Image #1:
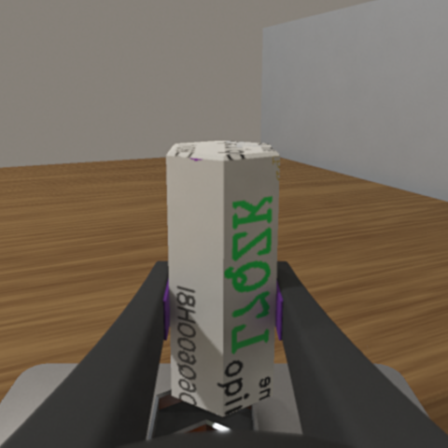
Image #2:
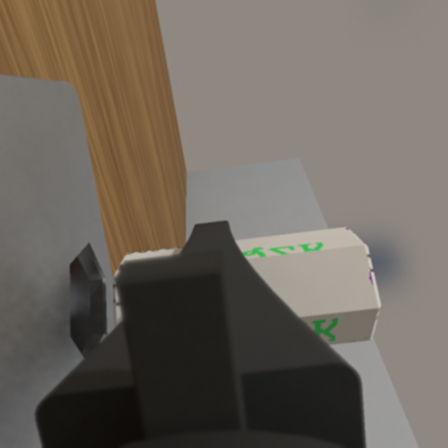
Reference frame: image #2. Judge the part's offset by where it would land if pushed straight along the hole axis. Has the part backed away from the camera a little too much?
Yes

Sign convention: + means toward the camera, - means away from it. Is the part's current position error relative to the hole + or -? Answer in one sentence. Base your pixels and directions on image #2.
The error is -.

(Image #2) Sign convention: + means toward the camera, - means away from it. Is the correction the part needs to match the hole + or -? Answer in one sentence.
The correction is +.

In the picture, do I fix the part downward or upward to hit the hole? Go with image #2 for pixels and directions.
Fix it upward in the picture.

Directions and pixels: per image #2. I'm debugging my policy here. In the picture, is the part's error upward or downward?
Downward

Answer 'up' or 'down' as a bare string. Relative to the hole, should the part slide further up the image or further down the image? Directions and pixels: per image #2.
up
